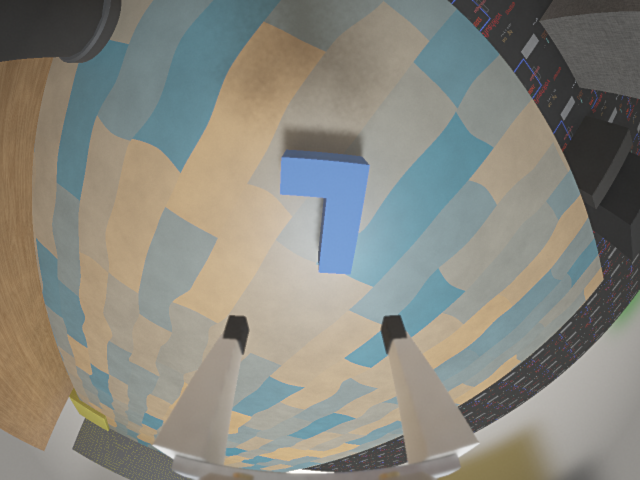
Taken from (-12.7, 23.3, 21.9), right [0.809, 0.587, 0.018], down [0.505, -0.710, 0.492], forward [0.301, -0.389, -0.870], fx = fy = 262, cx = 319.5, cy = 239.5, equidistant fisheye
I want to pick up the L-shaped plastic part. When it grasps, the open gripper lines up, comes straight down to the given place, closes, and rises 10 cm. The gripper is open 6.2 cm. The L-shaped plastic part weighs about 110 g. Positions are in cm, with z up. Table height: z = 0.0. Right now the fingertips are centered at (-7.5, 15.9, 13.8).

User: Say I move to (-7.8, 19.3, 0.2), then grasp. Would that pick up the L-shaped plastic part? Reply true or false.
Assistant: false

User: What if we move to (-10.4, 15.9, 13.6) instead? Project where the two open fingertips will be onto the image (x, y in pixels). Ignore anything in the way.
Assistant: (193, 291) and (332, 295)

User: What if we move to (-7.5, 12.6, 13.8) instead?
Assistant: (223, 353) and (337, 357)
